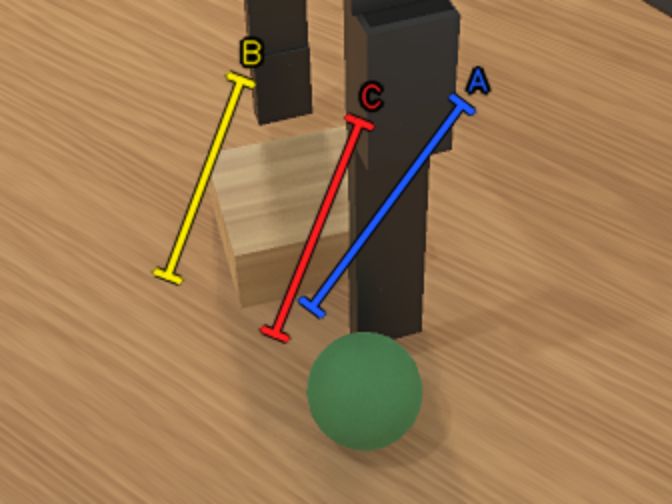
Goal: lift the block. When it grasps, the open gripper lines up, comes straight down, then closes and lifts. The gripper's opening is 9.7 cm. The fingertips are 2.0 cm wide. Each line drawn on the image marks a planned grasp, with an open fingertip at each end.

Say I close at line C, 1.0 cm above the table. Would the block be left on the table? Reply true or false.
false
